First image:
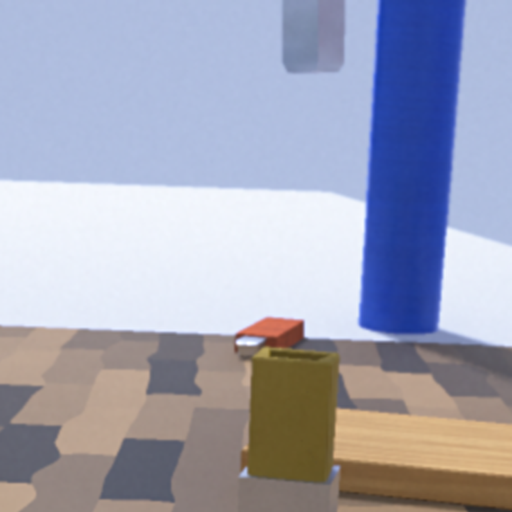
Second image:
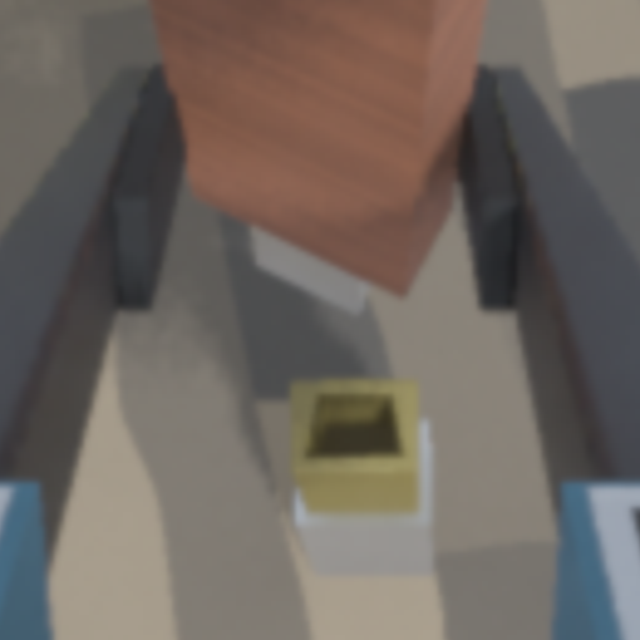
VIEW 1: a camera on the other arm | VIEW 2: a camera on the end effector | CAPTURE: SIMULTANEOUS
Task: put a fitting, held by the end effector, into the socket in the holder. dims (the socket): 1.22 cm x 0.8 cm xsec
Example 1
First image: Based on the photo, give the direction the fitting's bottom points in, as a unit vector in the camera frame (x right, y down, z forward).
[0.01, 0.96, 0.26]
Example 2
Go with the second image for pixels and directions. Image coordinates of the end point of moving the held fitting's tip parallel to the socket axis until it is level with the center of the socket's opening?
(354, 424)
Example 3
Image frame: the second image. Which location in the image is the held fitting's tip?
(324, 266)
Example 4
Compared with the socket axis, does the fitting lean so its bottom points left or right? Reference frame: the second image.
left
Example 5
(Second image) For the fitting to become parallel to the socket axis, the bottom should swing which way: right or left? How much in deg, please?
right, 3.1°
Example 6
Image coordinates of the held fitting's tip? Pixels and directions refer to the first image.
(310, 72)
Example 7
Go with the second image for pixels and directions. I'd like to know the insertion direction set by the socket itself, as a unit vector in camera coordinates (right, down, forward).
[0.06, 0.44, 0.90]
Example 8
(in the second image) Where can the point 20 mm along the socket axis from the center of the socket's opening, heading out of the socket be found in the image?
(344, 375)
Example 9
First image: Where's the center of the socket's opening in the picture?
(296, 354)
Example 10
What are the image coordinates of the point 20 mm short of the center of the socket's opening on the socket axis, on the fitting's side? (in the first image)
(301, 253)
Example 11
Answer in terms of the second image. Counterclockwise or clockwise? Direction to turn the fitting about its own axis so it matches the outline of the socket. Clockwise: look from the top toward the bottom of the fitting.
counterclockwise
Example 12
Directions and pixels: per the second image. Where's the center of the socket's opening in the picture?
(354, 424)
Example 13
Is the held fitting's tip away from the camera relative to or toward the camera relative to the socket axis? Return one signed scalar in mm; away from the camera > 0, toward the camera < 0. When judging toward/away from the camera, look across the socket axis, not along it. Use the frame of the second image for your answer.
0.0
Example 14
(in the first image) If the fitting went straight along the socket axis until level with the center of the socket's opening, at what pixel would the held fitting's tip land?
(296, 354)
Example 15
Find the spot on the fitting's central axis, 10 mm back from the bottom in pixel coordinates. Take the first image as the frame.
(310, 15)
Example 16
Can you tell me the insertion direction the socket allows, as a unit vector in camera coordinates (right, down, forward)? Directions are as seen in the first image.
[-0.05, 0.96, 0.29]
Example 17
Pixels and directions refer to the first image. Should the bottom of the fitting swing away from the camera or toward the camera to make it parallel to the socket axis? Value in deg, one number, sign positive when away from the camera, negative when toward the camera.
+1.4
